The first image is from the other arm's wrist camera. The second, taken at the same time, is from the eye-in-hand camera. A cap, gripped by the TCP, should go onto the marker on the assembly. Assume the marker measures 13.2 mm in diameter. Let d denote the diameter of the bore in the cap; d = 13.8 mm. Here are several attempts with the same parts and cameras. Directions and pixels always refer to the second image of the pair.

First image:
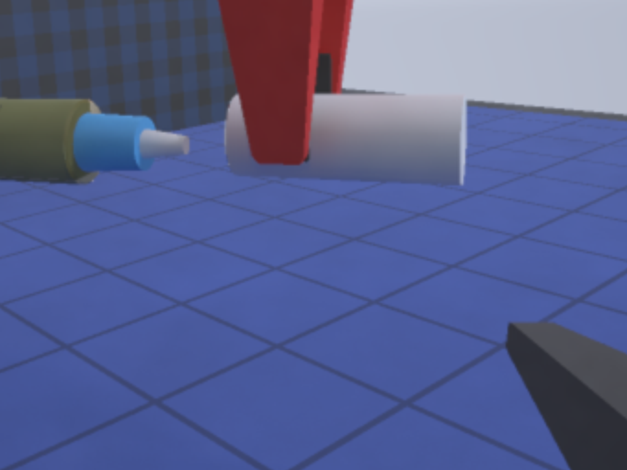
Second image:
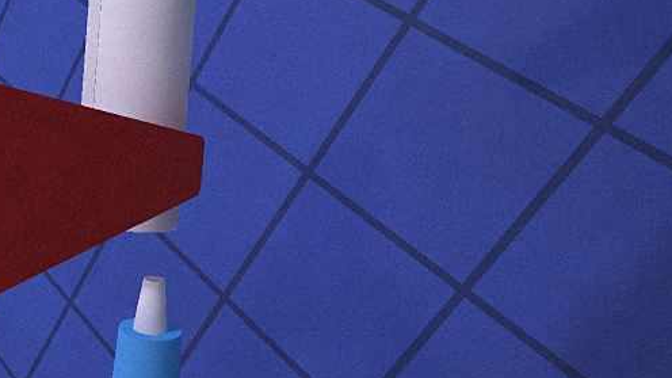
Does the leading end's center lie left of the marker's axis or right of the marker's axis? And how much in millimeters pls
left, 5 mm
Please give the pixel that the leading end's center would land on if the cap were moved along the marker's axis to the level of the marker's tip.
(127, 273)
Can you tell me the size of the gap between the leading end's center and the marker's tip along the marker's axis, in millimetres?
10 mm

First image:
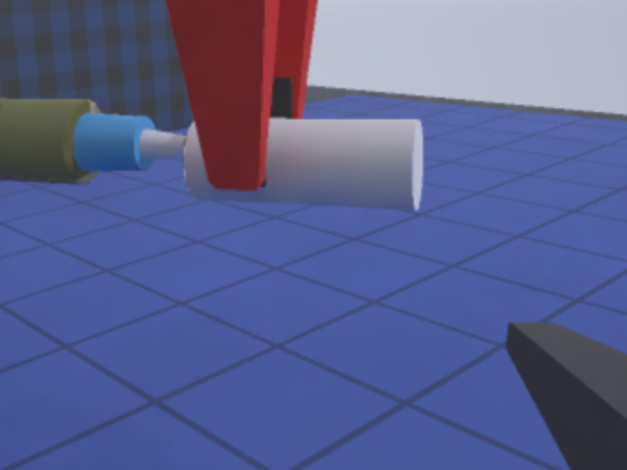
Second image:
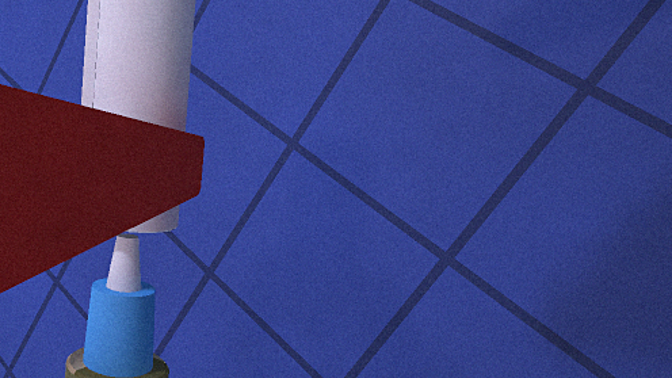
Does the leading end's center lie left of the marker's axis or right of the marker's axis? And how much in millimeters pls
right, 1 mm
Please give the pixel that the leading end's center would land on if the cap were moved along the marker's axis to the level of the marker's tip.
(131, 231)
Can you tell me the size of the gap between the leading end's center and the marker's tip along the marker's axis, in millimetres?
2 mm
